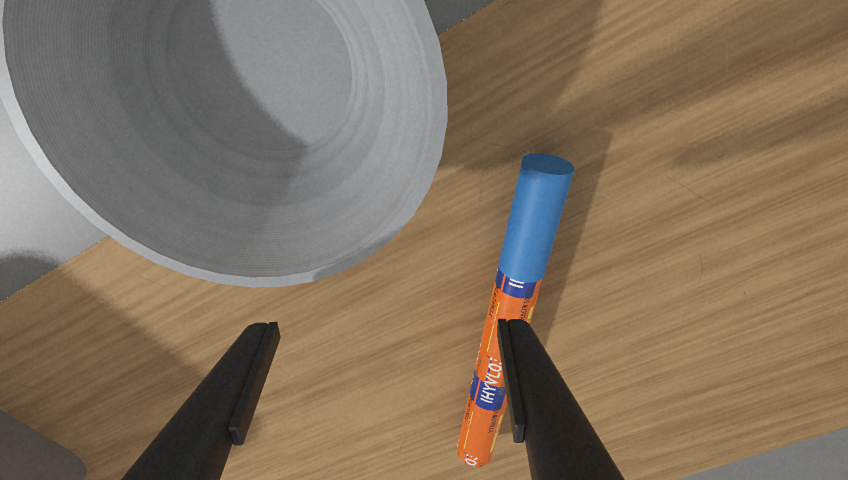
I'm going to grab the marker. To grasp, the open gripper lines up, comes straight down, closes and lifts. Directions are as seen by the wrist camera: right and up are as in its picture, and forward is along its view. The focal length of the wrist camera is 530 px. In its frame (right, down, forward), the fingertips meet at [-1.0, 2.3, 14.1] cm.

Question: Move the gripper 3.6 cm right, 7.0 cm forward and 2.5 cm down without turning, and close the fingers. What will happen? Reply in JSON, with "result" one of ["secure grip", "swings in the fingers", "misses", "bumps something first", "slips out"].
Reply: {"result": "secure grip"}

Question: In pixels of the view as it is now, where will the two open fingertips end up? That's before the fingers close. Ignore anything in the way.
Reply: [417, 362] and [563, 361]

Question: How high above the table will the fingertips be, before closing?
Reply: 0.7 cm

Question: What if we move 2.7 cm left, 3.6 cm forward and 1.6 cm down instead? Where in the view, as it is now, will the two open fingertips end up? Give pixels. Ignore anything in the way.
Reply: [227, 359] and [400, 357]

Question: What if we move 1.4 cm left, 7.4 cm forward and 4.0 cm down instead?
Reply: [293, 397] and [436, 395]
